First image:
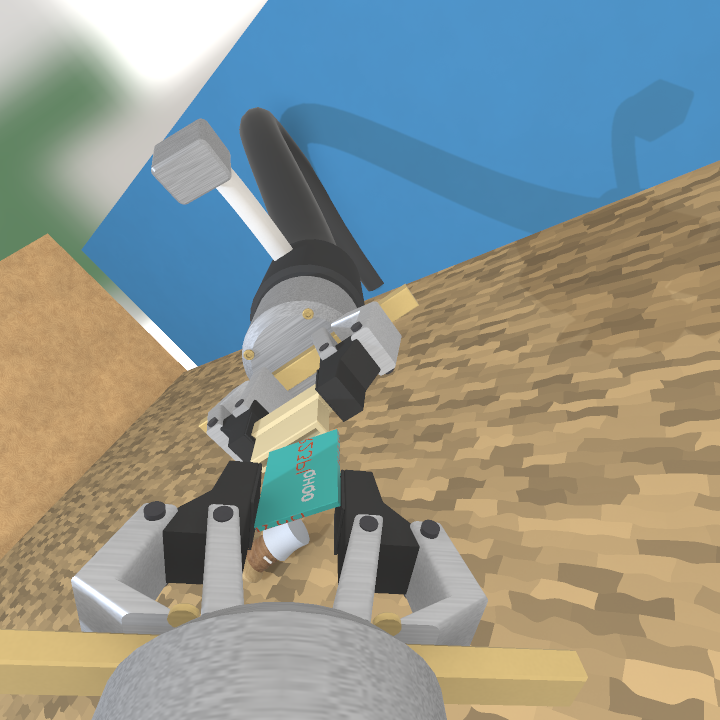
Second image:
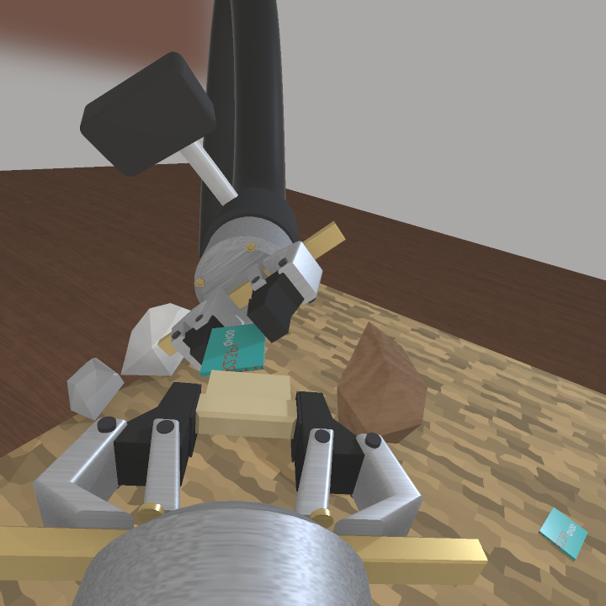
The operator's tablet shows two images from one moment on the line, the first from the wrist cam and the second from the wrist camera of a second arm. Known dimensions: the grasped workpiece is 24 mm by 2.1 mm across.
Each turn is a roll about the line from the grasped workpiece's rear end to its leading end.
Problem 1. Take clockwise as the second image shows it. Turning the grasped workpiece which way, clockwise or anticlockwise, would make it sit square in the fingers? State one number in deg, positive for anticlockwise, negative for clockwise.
29
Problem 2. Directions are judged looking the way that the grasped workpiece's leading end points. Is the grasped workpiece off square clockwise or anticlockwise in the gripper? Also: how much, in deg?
Anticlockwise, 29°
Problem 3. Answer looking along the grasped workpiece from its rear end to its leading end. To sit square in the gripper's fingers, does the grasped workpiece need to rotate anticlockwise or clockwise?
Clockwise
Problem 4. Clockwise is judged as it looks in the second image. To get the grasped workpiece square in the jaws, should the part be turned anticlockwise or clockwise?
Anticlockwise
